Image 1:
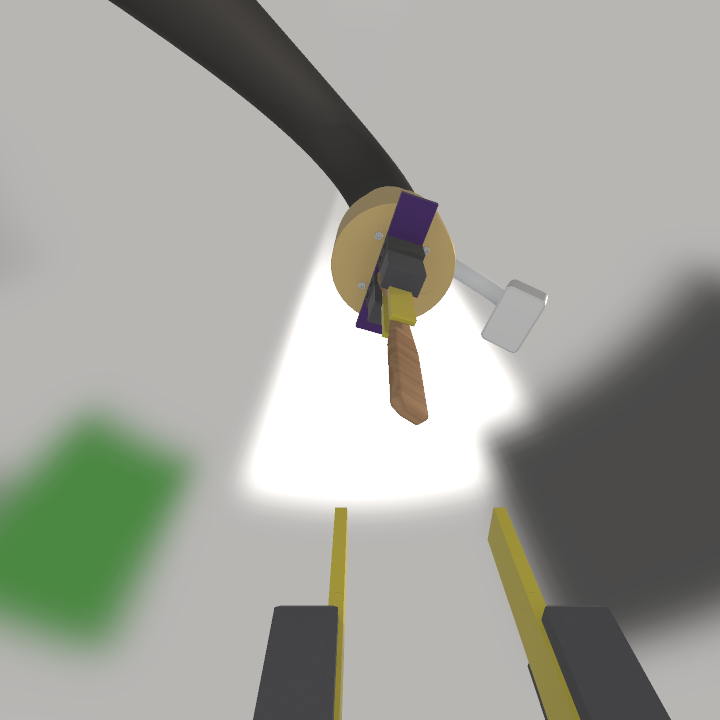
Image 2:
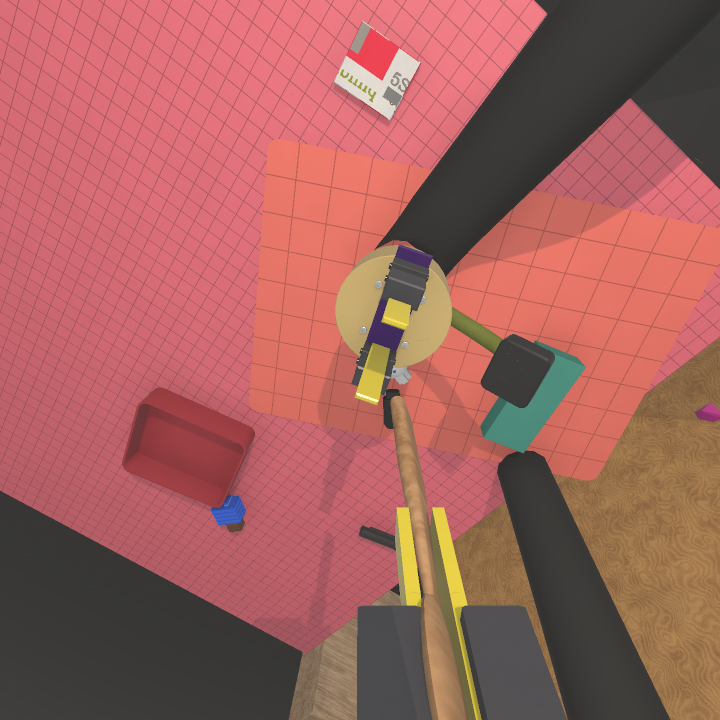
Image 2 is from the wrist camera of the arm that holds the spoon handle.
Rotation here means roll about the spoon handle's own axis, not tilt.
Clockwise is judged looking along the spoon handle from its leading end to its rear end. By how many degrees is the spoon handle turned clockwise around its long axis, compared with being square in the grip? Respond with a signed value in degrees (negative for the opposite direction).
19.5
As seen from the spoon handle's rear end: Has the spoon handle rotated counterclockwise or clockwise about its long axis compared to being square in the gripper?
Counterclockwise
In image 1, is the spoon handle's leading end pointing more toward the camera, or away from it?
Toward
